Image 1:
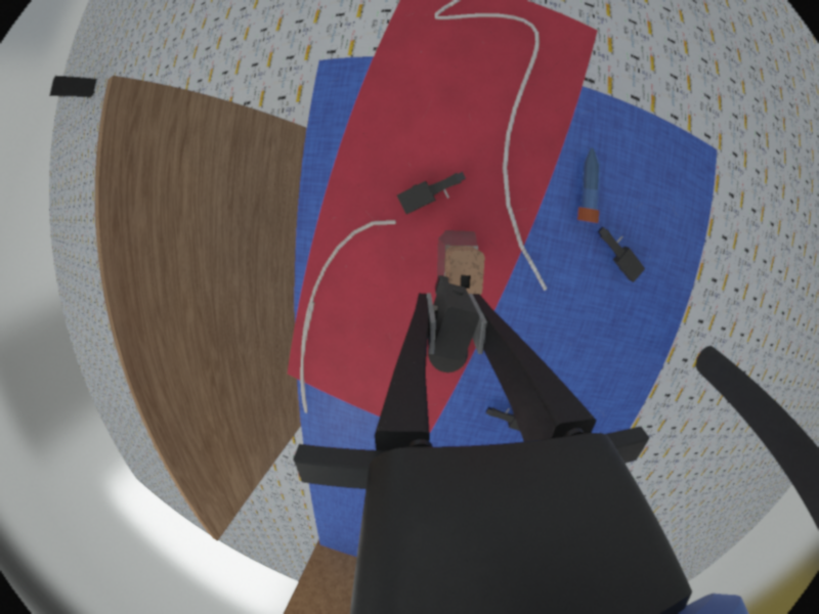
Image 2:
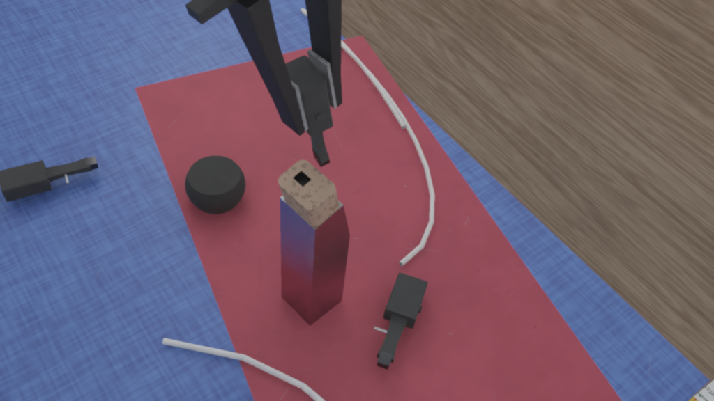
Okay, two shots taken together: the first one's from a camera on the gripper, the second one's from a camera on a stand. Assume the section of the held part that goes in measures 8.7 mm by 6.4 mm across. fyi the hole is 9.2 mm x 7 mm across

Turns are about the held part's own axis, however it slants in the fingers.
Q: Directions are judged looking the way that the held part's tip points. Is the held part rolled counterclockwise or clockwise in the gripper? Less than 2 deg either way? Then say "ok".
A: clockwise
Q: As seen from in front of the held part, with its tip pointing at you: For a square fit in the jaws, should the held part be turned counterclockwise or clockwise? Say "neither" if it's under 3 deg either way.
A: clockwise
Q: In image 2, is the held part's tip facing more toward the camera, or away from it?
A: away
